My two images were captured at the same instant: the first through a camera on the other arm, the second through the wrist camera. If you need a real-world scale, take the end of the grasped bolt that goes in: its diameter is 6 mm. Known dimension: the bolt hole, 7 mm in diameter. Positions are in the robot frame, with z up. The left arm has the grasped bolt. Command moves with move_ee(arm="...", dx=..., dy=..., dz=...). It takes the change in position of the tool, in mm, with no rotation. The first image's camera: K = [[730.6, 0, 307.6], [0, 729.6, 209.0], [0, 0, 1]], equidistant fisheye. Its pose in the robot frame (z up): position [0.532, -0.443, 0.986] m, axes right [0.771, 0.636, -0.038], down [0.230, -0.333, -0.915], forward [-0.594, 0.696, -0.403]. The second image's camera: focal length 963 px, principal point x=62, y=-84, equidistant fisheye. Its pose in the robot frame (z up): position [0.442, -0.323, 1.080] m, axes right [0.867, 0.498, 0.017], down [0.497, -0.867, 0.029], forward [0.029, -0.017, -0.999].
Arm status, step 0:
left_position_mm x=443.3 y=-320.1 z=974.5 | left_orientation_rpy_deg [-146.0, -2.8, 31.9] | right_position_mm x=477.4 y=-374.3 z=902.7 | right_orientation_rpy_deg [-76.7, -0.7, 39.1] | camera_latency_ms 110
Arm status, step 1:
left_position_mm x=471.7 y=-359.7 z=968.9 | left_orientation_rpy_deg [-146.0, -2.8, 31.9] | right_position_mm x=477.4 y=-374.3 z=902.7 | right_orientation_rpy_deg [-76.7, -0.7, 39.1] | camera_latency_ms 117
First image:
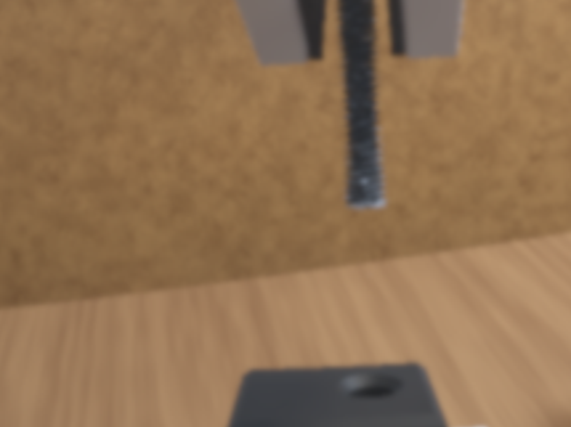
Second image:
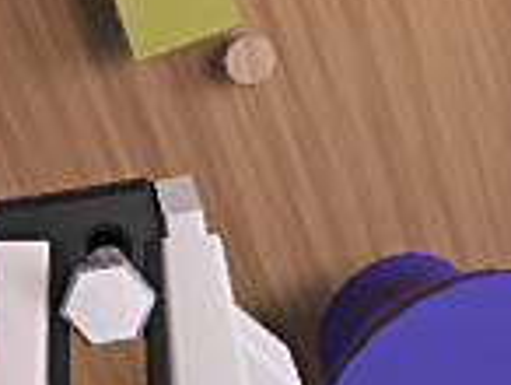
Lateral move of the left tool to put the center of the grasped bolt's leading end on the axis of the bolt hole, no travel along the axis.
move_ee(arm="left", dx=0.0, dy=0.0, dz=0.0)
